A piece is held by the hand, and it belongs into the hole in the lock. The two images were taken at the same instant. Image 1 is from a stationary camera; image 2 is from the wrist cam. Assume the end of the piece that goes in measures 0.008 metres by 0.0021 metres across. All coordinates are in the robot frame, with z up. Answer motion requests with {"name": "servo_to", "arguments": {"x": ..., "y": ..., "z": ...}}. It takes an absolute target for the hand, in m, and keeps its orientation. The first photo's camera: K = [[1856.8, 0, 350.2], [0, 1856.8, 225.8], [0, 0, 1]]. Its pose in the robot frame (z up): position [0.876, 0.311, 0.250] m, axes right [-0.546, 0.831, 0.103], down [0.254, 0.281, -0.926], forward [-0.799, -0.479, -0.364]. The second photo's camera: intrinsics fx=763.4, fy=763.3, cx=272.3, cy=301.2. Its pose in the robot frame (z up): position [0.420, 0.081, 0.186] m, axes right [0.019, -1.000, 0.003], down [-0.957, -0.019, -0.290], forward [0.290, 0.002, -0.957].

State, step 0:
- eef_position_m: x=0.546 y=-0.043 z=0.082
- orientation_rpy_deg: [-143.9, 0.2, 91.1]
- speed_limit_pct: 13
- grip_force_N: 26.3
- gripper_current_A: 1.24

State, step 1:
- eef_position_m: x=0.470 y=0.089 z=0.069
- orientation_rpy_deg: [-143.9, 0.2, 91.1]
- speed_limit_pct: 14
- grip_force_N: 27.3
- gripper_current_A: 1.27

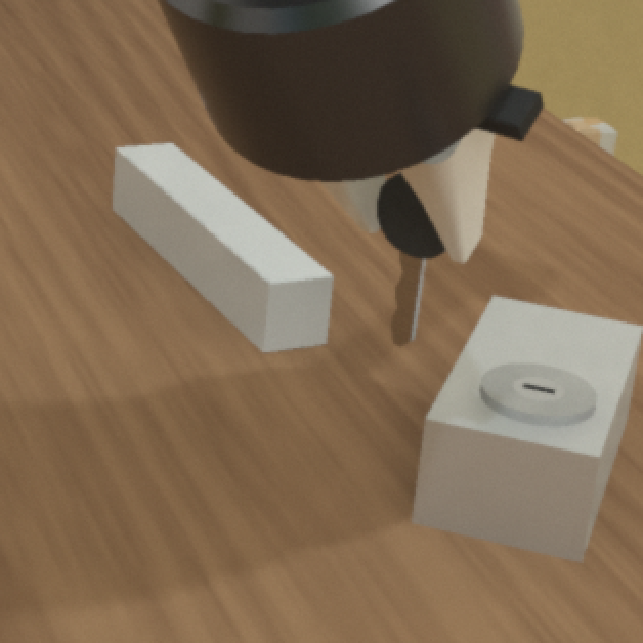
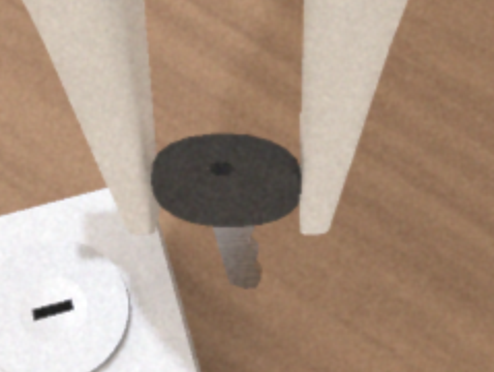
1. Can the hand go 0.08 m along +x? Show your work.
Now at x=0.470 y=0.089 z=0.069
Move by x=0.080 y=0.000 z=0.000
x: 0.470 + 0.080 = 0.550
y: 0.089 + 0.000 = 0.089
z: 0.069 + 0.000 = 0.069
Answer: {"name": "servo_to", "arguments": {"x": 0.550, "y": 0.089, "z": 0.069}}
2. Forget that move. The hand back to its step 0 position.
{"name": "servo_to", "arguments": {"x": 0.546, "y": -0.043, "z": 0.082}}
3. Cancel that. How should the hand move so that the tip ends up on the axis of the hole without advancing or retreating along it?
{"name": "servo_to", "arguments": {"x": 0.464, "y": 0.130, "z": 0.069}}
